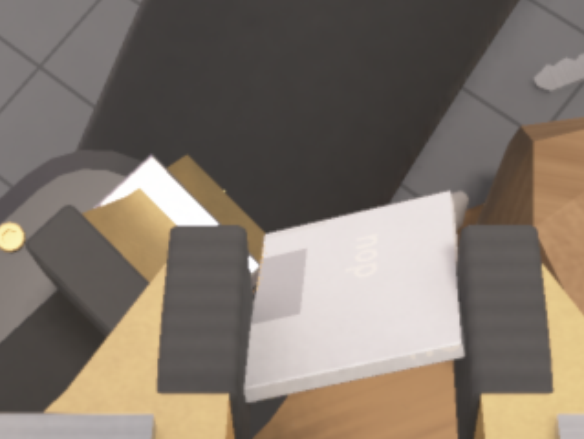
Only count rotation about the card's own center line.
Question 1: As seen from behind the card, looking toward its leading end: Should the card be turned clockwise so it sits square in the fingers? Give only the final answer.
yes
